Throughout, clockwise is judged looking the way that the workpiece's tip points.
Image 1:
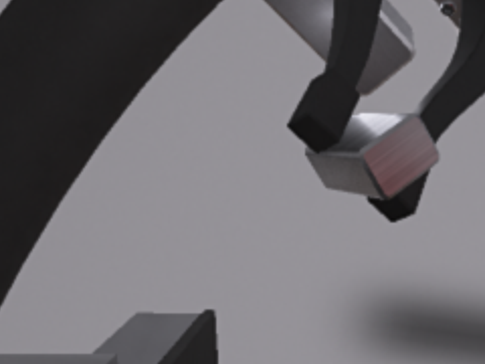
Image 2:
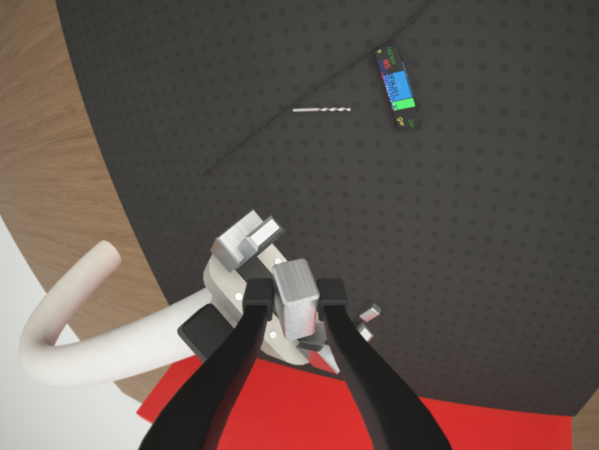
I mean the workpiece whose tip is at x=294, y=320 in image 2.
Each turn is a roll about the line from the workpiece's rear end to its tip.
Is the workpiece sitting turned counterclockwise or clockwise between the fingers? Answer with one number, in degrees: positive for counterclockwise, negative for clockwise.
17
